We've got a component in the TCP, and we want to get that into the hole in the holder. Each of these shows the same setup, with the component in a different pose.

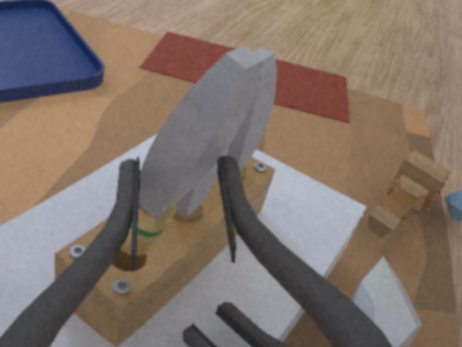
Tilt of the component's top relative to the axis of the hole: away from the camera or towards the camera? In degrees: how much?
towards, 4 degrees
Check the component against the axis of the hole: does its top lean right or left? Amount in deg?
right, 15 degrees
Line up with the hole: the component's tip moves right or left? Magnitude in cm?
left, 0.05 cm

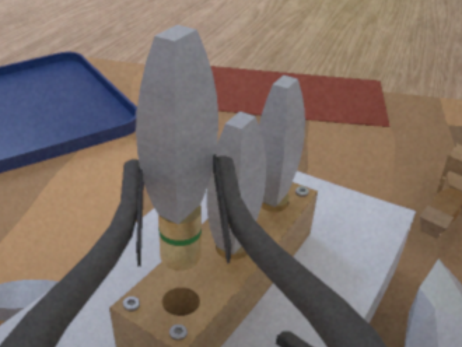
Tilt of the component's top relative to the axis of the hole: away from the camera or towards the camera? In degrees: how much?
0 degrees
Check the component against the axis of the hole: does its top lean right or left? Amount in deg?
0 degrees
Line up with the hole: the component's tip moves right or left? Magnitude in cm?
0.00 cm

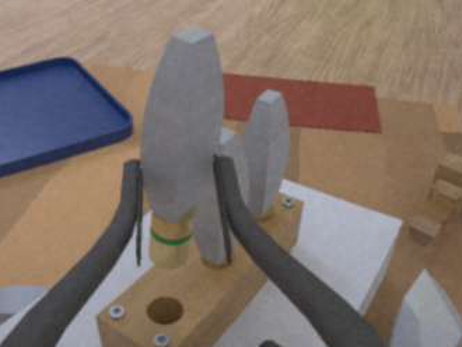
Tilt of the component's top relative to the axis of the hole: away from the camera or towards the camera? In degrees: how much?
towards, 1 degree
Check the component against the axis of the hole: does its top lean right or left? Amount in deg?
right, 6 degrees
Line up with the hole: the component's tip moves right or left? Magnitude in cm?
left, 0.18 cm

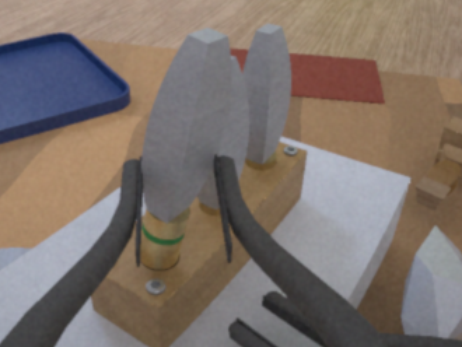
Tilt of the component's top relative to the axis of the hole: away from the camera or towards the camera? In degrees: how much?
towards, 1 degree
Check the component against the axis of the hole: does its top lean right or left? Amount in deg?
right, 11 degrees
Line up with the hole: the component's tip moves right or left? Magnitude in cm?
right, 0.09 cm

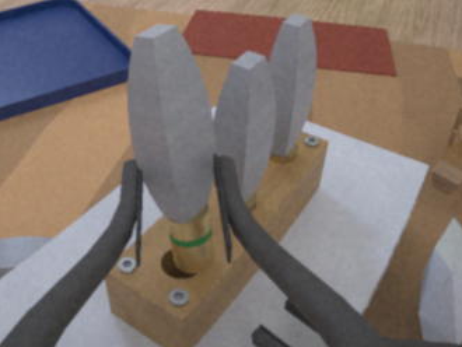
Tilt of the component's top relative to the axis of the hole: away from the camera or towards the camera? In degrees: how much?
away, 8 degrees
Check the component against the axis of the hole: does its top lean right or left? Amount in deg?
left, 8 degrees
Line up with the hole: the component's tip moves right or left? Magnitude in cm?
left, 0.42 cm

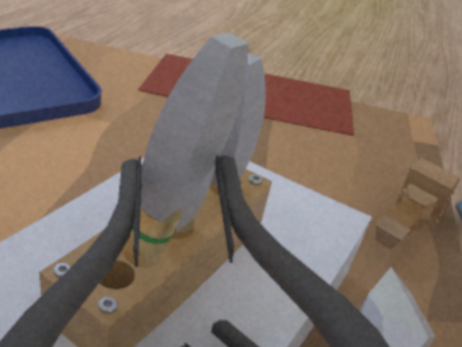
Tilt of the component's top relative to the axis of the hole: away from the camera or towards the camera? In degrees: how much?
0 degrees
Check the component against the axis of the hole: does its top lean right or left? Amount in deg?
right, 13 degrees
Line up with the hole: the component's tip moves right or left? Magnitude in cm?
left, 0.77 cm

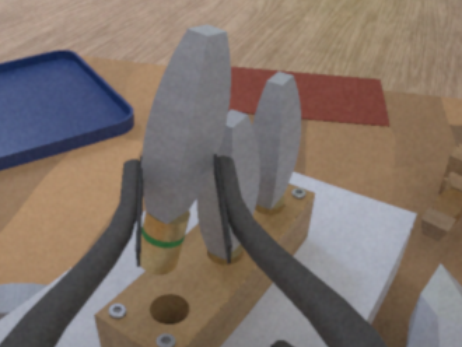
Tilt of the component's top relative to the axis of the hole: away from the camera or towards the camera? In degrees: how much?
away, 4 degrees
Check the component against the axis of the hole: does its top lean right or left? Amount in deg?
right, 12 degrees
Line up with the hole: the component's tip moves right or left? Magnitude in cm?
right, 0.33 cm
